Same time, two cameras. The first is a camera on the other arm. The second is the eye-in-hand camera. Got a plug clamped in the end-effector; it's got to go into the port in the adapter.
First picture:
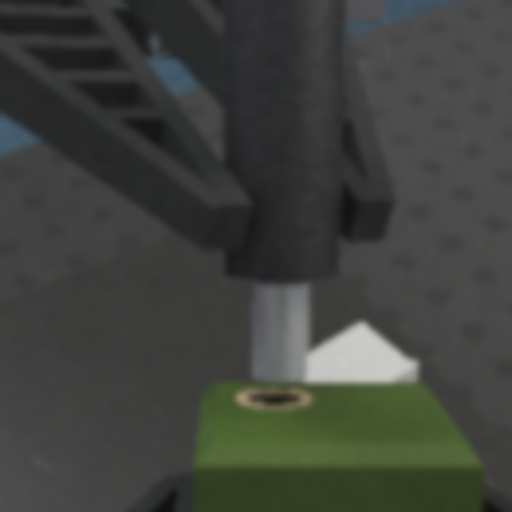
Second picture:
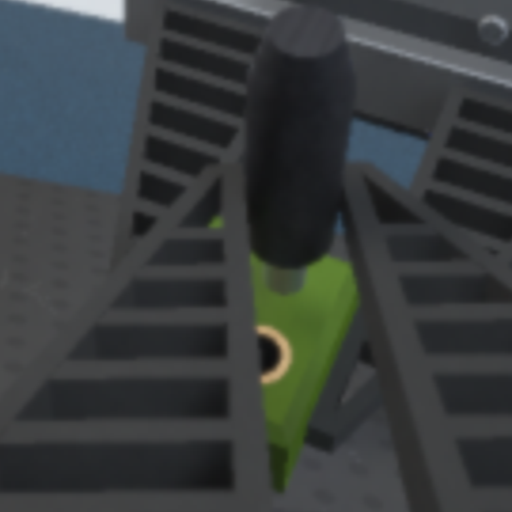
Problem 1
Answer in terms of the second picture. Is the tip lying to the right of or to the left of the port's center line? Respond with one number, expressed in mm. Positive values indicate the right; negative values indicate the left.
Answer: 2.7
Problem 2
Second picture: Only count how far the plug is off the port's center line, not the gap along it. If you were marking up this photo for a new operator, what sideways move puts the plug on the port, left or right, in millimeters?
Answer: Left, 2.7 mm
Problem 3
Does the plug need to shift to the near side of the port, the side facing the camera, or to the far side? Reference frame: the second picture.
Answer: near
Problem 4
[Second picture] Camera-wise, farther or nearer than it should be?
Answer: Farther
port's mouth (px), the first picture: [274, 398]
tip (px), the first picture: [280, 383]
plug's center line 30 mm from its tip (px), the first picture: [284, 64]
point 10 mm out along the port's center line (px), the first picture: [275, 307]
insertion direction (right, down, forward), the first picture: [0.00, 0.95, 0.31]
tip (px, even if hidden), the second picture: [284, 280]
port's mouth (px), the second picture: [257, 354]
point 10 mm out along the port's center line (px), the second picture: [259, 313]
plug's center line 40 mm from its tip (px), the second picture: [303, 58]
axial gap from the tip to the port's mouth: 3.9 mm
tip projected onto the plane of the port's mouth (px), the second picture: [282, 296]
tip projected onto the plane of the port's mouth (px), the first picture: [279, 421]
